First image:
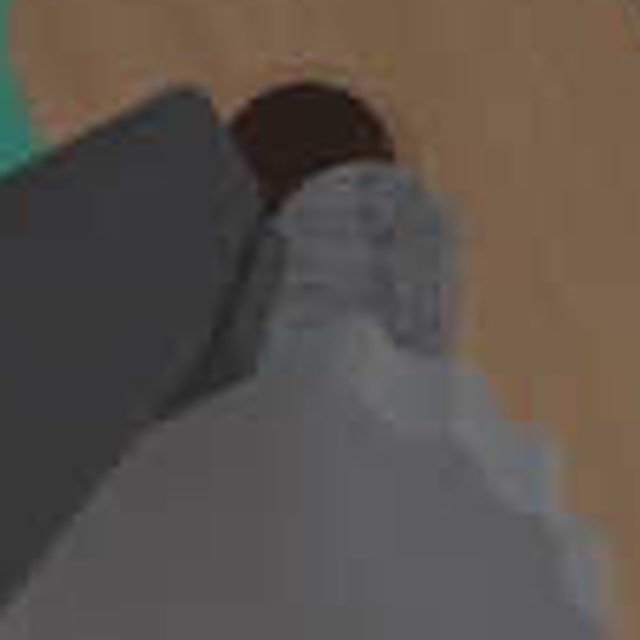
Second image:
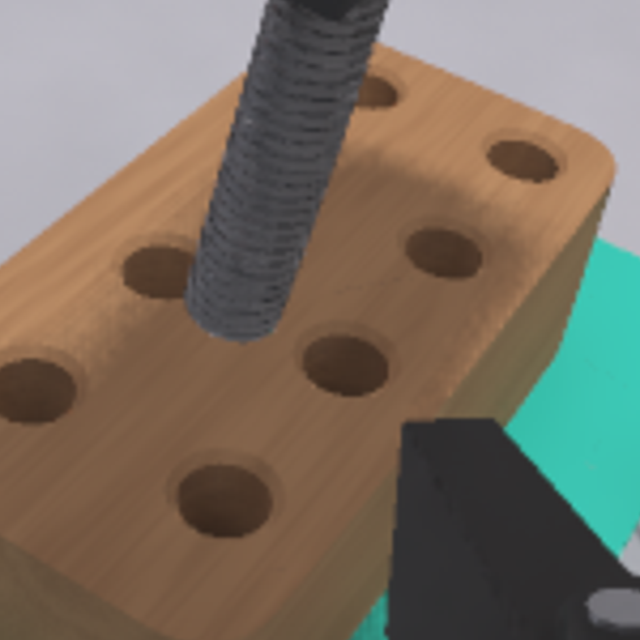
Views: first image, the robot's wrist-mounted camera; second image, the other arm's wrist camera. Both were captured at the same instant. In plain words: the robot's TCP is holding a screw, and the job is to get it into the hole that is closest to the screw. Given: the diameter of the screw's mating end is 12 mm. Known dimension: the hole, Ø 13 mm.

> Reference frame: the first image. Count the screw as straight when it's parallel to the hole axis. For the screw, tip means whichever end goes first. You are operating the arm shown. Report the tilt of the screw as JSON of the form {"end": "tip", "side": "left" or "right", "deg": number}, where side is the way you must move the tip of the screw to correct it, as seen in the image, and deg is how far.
{"end": "tip", "side": "left", "deg": 7}

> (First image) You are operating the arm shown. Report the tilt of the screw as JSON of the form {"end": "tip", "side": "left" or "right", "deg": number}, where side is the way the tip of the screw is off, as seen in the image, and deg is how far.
{"end": "tip", "side": "right", "deg": 7}

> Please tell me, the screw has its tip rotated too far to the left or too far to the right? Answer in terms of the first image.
Too far to the right.

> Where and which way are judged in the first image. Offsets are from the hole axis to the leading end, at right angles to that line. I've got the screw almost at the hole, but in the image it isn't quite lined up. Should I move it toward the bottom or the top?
bottom

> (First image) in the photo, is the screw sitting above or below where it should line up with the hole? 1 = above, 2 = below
1

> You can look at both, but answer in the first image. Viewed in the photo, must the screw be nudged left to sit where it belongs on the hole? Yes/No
Yes

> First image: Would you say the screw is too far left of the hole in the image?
No

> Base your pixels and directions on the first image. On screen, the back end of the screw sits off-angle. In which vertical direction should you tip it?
Up

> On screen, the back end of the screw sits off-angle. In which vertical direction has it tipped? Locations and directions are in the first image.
Down
